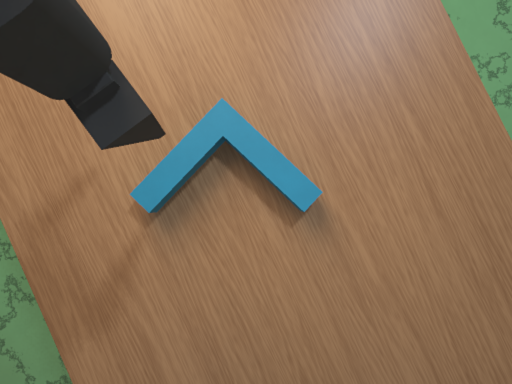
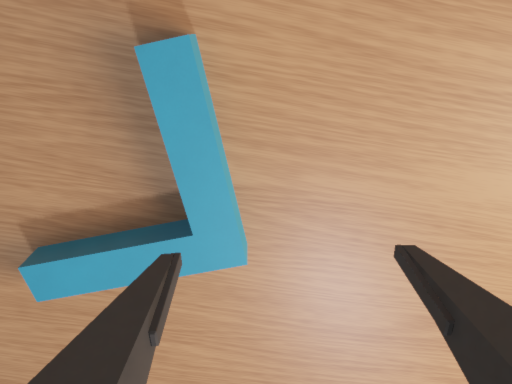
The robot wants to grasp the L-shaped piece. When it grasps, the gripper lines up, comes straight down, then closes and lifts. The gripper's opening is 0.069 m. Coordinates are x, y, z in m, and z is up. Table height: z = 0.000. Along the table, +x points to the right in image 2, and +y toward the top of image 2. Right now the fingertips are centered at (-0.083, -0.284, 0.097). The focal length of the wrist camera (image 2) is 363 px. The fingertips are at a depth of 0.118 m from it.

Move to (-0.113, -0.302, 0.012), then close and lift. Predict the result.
It's held firmly, and lifts cleanly.

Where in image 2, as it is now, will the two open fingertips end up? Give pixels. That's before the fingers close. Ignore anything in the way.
(157, 199) and (280, 194)
